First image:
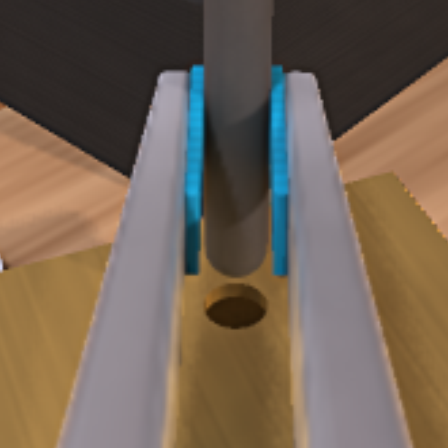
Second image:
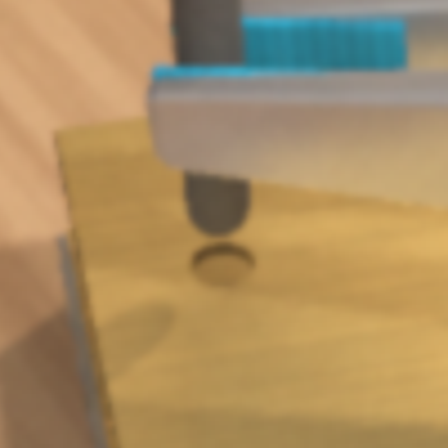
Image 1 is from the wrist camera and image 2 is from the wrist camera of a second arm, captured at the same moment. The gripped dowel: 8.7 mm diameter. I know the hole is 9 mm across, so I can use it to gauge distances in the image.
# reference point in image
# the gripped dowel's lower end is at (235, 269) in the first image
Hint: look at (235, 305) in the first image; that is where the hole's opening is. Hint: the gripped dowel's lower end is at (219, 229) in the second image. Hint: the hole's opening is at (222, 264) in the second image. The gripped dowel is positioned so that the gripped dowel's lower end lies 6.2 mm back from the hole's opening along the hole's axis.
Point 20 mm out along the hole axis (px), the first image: (236, 188)
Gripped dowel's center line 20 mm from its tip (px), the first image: (236, 149)
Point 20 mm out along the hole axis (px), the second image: (215, 147)
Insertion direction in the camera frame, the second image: [0.04, 0.63, 0.78]
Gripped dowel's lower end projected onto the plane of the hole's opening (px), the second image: (221, 263)
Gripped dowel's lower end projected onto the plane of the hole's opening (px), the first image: (235, 305)
